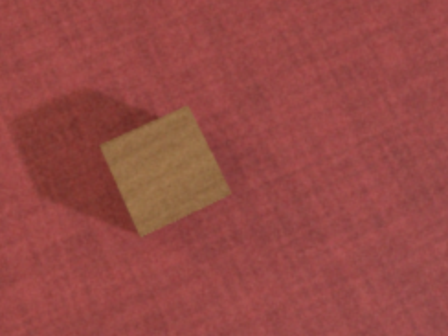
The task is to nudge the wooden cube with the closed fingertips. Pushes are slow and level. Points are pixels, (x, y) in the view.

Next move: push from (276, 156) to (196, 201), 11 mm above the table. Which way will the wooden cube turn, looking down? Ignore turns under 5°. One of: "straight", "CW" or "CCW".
CW

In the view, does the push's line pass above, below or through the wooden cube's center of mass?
Below it

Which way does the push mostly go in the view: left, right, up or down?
left
